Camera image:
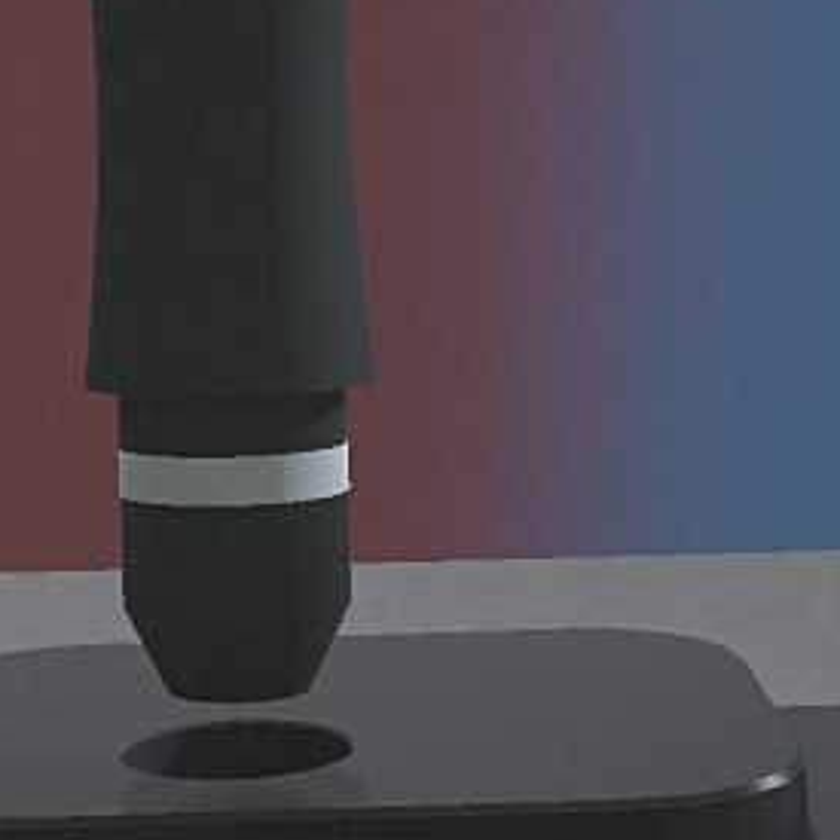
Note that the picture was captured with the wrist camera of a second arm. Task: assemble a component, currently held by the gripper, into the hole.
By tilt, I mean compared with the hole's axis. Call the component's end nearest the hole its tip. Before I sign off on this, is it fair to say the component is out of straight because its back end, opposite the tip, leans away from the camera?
Yes
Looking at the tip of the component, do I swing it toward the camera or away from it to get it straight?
Away
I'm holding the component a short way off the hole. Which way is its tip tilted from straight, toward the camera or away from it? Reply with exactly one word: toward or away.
toward
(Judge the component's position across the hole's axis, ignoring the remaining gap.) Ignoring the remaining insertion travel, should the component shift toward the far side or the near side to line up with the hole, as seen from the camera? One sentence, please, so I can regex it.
It should shift toward the far side.
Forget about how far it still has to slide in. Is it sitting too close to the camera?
Yes
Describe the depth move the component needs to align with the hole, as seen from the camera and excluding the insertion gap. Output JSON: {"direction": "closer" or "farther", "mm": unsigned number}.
{"direction": "farther", "mm": 1.4}
